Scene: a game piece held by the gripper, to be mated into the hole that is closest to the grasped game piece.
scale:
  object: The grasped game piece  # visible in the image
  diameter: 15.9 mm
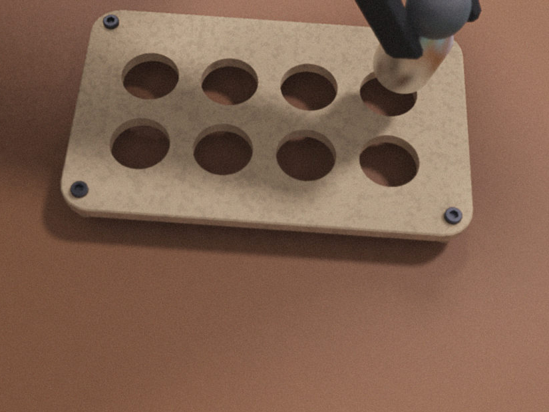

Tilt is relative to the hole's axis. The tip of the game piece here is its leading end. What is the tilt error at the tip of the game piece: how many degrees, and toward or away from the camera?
14° away from the camera
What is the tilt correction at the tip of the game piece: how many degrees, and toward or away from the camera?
14° toward the camera
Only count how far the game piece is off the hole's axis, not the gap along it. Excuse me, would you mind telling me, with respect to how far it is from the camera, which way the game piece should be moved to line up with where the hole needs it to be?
Farther from the camera
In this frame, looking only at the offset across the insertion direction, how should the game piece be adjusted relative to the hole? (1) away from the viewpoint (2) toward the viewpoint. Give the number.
1
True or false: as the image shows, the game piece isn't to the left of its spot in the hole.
True
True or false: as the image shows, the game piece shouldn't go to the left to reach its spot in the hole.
False
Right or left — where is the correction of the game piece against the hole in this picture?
Left
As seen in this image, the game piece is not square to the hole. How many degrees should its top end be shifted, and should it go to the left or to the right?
6 degrees, to the left
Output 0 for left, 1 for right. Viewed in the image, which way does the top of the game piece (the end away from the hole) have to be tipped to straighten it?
0
